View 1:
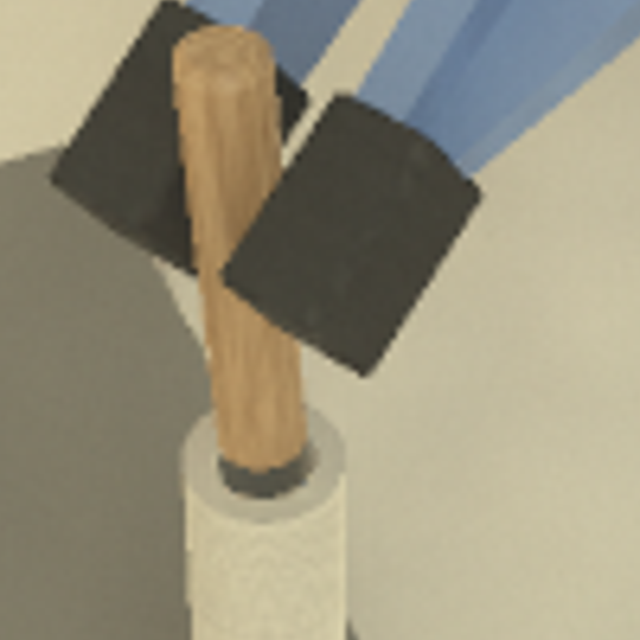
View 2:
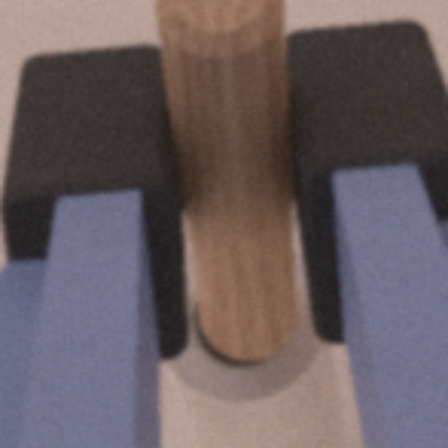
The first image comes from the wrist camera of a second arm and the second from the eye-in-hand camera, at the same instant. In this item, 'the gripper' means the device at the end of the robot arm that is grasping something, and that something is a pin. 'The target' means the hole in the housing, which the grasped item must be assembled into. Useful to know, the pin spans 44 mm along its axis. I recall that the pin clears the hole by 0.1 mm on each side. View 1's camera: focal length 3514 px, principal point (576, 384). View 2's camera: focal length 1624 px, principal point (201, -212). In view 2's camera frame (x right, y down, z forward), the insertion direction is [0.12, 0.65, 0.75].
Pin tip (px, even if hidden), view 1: (263, 443)
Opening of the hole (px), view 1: (264, 458)
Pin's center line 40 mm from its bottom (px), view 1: (226, 90)
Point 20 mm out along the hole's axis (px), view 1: (259, 298)
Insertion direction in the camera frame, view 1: [-0.05, 0.64, 0.77]
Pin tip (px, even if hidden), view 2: (249, 319)
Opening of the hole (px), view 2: (240, 315)
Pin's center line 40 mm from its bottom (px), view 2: (222, 33)
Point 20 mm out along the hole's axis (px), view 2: (210, 196)
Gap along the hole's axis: 1 mm
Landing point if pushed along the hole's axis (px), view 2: (250, 322)
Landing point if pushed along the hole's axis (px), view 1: (263, 449)

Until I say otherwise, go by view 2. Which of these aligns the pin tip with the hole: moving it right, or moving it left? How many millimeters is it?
Left, 1 mm

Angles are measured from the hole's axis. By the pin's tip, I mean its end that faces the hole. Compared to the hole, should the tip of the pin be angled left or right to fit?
Right.

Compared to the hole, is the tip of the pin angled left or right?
Left.

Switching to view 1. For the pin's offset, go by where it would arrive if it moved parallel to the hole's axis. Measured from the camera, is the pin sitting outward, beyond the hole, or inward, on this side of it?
Outward

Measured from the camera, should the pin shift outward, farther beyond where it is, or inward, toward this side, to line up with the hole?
Inward
